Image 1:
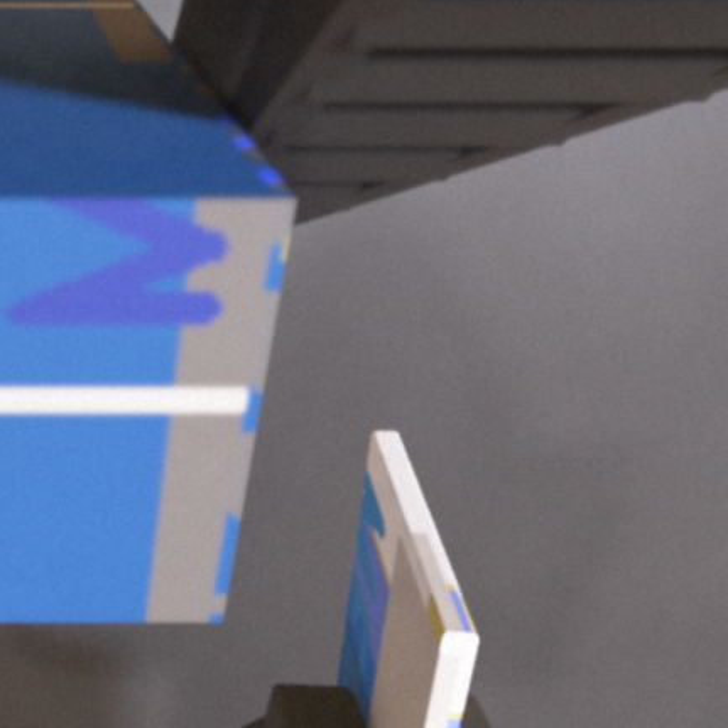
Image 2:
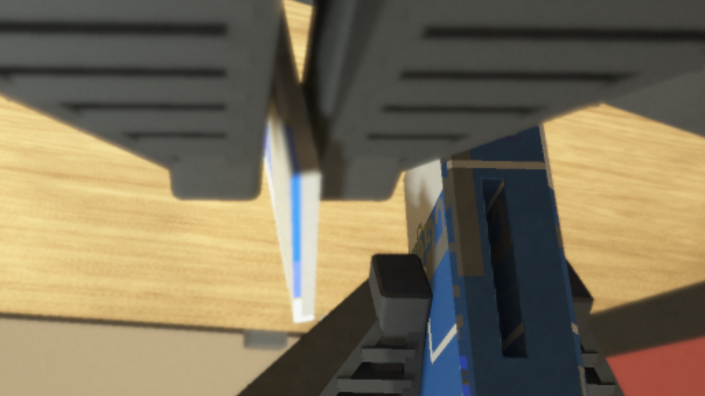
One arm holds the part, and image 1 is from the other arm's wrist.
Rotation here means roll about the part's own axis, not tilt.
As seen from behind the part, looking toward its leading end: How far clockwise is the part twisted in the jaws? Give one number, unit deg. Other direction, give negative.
-8
